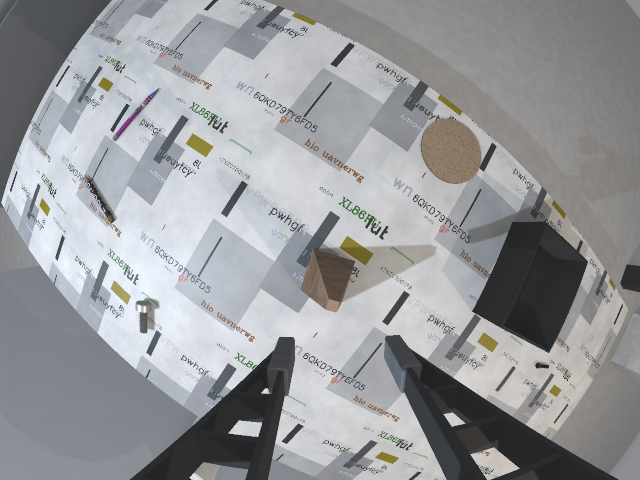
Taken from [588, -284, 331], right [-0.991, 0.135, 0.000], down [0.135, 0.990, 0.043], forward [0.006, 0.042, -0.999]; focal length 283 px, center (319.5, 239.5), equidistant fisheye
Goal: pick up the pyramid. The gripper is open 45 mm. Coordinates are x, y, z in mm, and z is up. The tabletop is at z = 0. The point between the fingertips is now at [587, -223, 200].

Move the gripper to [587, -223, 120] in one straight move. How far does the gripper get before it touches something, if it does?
All the way
